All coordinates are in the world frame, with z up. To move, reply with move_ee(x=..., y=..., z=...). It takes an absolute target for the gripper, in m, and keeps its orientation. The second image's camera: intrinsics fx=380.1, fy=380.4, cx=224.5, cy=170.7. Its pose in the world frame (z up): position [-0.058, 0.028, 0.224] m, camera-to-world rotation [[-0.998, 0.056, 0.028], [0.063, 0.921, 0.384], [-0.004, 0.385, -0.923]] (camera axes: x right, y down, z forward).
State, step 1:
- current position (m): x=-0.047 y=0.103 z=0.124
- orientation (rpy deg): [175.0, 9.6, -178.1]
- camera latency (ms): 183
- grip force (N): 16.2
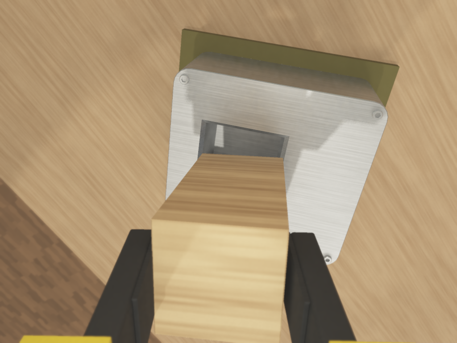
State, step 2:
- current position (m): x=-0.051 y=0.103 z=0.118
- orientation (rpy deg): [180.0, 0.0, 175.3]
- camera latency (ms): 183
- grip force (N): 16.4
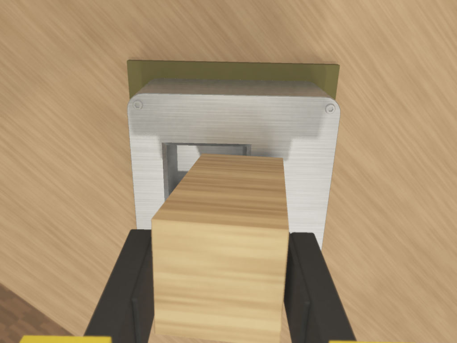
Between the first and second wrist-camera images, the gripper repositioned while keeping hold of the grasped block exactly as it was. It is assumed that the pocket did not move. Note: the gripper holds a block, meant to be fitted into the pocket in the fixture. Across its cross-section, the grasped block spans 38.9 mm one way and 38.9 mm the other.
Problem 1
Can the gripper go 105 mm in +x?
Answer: move_ee(x=0.054, y=0.103, z=0.118)
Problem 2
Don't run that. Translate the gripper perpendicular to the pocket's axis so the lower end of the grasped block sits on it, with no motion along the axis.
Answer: move_ee(x=-0.034, y=0.099, z=0.118)
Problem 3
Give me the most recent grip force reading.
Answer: 16.4 N
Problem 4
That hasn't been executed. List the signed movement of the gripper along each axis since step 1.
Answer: x=-0.004 y=0.000 z=-0.006
